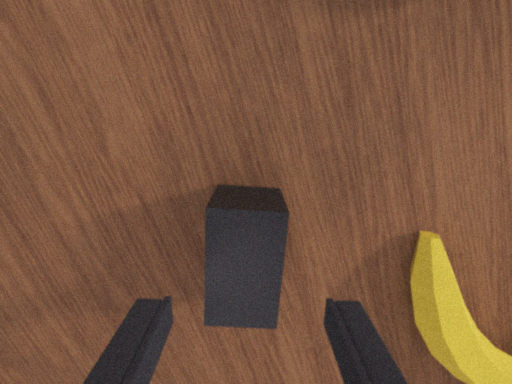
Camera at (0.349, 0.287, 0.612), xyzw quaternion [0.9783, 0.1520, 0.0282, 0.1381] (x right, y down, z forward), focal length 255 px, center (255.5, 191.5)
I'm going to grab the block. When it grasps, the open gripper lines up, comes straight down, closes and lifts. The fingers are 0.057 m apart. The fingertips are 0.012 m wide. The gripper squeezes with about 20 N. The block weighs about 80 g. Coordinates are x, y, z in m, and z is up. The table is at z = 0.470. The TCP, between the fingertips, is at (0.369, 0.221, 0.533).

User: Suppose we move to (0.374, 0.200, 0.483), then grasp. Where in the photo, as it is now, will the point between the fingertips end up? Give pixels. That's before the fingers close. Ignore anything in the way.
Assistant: (247, 278)

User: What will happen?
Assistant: It's held firmly, and lifts cleanly.

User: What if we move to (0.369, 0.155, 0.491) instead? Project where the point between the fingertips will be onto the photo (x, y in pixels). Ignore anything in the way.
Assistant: (217, 345)

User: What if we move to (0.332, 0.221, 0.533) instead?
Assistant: (151, 284)

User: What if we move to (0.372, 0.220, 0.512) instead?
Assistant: (256, 280)

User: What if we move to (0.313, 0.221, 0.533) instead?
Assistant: (97, 270)

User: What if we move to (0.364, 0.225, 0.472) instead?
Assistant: (244, 228)

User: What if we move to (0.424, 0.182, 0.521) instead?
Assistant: (334, 383)

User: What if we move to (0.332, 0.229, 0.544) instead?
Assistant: (143, 286)

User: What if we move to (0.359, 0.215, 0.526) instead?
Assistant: (220, 303)
